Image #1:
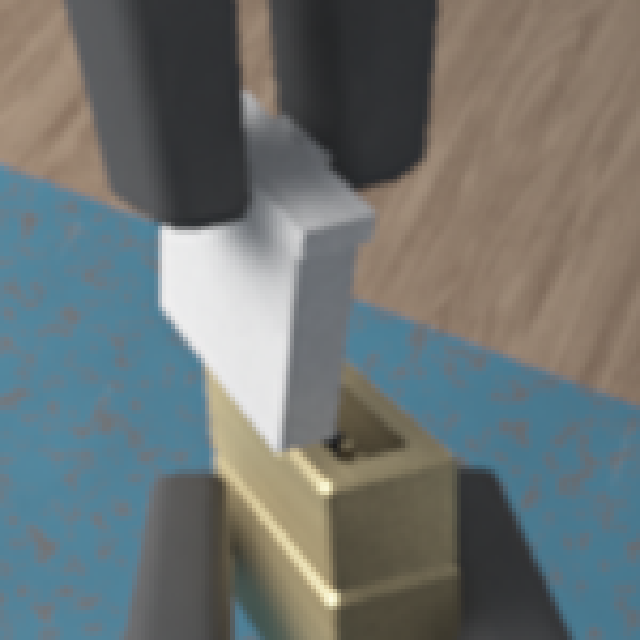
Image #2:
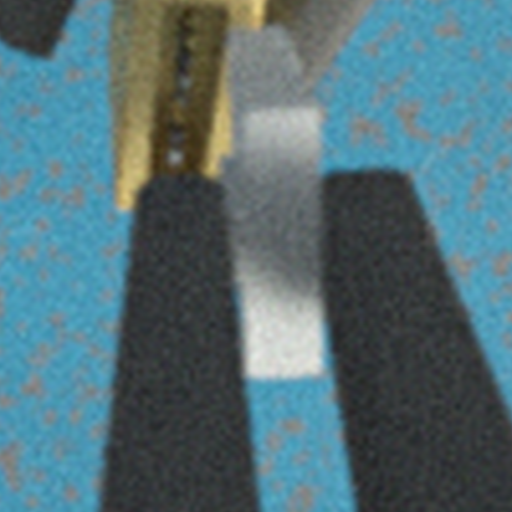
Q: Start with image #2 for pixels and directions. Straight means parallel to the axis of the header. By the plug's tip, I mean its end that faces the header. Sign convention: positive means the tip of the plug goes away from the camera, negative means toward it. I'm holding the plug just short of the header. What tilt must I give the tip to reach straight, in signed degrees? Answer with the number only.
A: -15
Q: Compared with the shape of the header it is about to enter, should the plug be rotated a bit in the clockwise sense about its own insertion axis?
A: Yes
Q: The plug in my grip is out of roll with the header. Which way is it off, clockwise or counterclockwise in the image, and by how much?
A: Counterclockwise, by 6°.
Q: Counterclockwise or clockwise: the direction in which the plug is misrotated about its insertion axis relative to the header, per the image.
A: counterclockwise
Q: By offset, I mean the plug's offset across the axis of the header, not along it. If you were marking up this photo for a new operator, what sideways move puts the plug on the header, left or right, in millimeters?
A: Left, 5 mm
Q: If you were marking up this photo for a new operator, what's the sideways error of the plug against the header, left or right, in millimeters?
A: Right, 5 mm
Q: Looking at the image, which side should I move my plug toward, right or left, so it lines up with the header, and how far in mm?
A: Left, 5 mm
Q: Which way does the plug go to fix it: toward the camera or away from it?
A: Toward the camera, 2 mm.
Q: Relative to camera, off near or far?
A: Far
